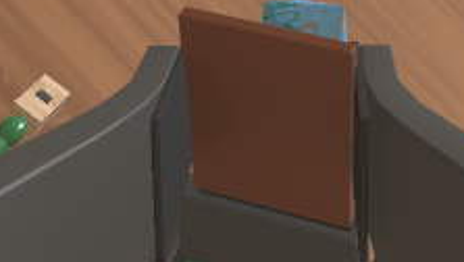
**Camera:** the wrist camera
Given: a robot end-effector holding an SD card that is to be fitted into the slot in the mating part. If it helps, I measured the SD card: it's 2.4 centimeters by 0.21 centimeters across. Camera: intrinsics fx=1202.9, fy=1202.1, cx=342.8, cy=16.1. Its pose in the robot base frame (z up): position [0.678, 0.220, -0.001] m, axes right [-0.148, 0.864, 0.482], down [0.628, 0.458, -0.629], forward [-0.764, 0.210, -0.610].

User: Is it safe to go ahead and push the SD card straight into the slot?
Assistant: Yes. It's lined up and straight, so push it straight in.
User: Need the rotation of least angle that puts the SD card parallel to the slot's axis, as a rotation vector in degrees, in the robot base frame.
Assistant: [0, 0, 0]
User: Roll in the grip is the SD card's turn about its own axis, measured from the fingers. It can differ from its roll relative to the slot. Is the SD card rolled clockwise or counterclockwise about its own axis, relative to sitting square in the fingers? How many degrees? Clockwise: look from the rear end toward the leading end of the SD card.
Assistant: clockwise, 20°
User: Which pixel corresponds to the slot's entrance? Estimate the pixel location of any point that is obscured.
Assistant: (272, 204)
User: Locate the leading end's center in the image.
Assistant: (273, 203)
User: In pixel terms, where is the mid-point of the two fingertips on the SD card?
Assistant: (271, 102)
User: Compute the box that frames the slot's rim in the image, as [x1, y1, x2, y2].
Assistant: [190, 177, 355, 232]
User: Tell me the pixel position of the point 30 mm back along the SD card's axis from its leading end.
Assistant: (266, 40)
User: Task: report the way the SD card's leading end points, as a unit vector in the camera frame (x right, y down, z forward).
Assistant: [-0.01, 0.80, 0.60]
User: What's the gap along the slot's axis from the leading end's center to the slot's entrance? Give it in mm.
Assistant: 0.2 mm
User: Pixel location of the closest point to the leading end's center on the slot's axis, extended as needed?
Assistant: (272, 203)
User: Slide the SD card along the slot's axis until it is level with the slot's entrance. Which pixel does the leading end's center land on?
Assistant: (273, 204)
